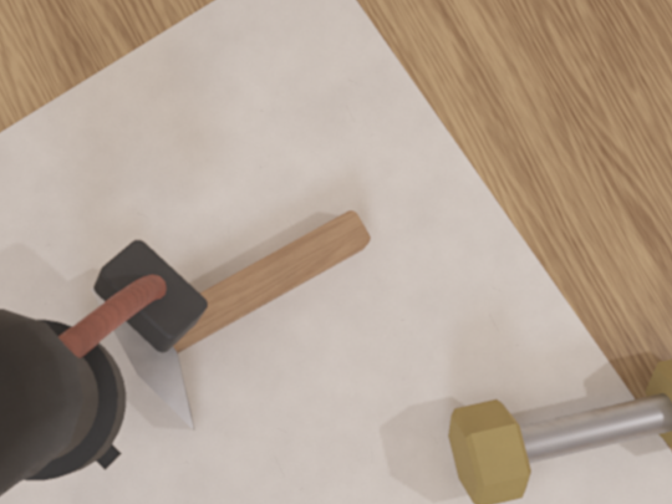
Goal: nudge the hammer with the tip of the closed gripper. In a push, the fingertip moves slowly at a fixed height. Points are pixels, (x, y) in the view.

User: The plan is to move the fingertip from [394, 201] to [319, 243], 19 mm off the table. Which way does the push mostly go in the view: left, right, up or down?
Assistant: left

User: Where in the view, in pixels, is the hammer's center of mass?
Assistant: [154, 335]

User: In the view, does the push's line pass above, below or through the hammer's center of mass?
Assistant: Through it

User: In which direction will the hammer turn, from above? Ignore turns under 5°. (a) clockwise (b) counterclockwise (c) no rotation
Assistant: c
